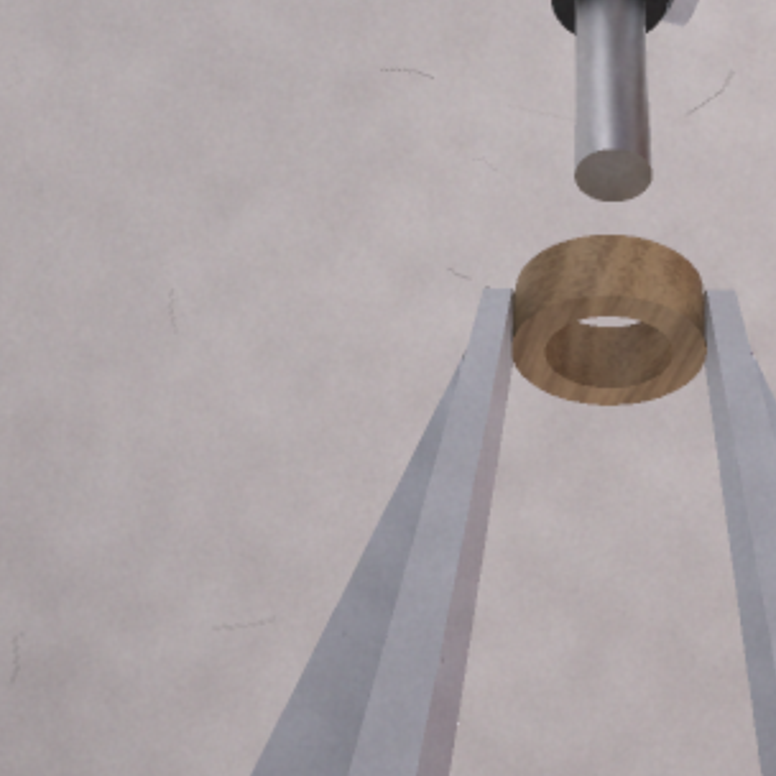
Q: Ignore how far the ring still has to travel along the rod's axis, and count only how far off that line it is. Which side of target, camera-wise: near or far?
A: Far.

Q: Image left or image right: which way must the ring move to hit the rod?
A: Image right

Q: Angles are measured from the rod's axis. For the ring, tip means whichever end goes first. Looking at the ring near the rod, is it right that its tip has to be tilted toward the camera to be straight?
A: No

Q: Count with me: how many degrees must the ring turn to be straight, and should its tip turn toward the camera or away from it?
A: 2 degrees, away from the camera.
